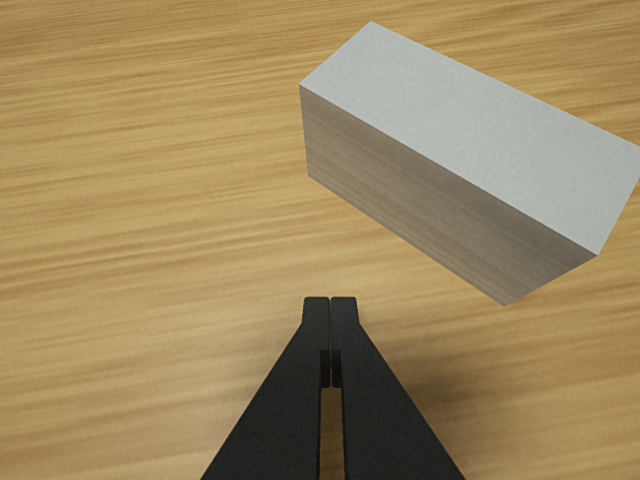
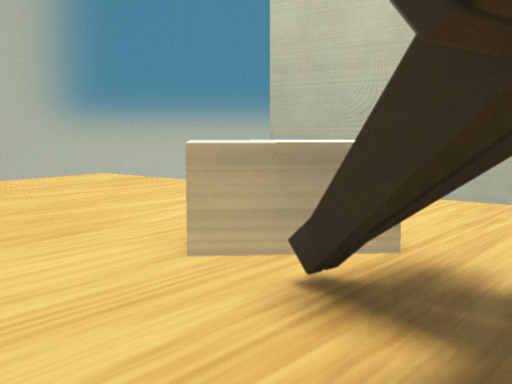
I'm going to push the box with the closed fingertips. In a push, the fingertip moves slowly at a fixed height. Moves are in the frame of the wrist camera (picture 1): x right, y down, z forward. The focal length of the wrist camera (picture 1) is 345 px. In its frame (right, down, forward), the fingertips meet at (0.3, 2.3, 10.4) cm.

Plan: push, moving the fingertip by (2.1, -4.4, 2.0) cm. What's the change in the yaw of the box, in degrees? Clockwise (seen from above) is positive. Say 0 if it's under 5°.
21

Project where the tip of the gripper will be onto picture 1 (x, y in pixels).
(388, 181)

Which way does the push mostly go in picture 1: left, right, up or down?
up
